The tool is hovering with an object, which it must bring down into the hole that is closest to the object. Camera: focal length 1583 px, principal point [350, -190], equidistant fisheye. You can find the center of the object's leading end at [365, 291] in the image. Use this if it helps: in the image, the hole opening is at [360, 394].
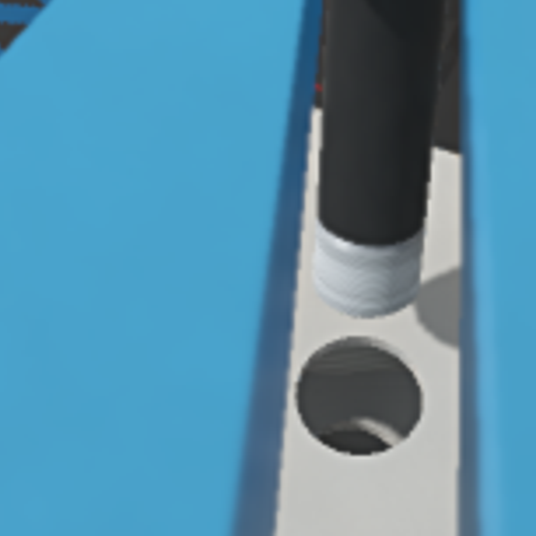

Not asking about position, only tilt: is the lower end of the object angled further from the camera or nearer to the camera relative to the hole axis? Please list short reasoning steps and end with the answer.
If it were straight, the object would be seen about 24° from end-on
It's seen about 50° from end-on
Its top leans 50 - 24 = 26° further from the camera, so its lower end points nearer to the camera
So: nearer

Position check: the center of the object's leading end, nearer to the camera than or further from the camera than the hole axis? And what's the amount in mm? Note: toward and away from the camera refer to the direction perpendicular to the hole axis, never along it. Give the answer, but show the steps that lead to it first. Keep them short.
Lower end at [365, 291], hole at [360, 394]
Gap along the axis ≈ 8.1 mm
Pushed straight in, it lands at [361, 326]
Its miss has a component of 68.0 px further from the camera
Scale that way ≈ 10.11 px/mm
Offset = 68.0 / 10.11 = 6.7 mm
So: 6.7 mm further

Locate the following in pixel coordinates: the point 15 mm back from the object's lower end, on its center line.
[376, 151]

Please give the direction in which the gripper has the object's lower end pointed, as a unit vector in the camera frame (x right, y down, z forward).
[-0.05, 0.92, 0.38]
